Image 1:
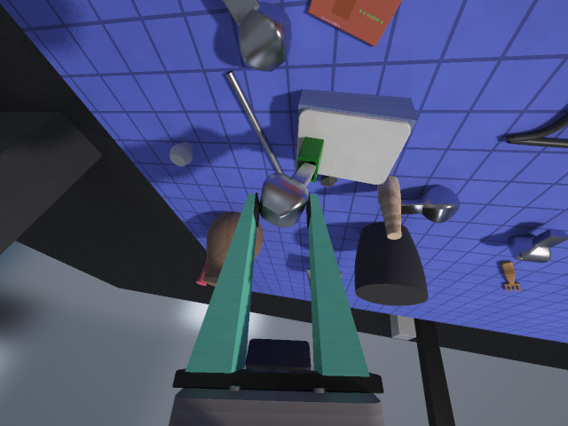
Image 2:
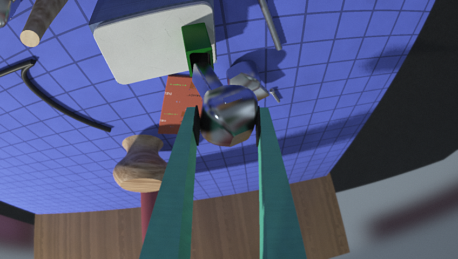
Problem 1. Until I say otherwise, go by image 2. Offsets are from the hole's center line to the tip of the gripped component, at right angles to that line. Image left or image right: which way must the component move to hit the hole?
Image right
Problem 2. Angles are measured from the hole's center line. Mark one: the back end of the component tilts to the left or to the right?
right
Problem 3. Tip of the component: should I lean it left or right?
Right.
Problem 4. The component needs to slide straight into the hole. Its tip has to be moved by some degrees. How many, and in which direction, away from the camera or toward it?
5 degrees, away from the camera.
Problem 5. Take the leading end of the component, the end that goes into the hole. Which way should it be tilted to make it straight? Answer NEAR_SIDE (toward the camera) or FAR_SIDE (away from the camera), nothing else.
FAR_SIDE
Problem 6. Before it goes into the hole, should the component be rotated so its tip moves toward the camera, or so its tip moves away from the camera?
It should be rotated so its tip moves away from the camera.
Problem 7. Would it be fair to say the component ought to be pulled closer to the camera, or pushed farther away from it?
pulled
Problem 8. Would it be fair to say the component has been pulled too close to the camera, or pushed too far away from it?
pushed
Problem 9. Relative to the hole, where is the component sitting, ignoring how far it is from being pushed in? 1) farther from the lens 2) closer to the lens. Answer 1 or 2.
1
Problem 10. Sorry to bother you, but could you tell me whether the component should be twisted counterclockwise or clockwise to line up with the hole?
Counterclockwise
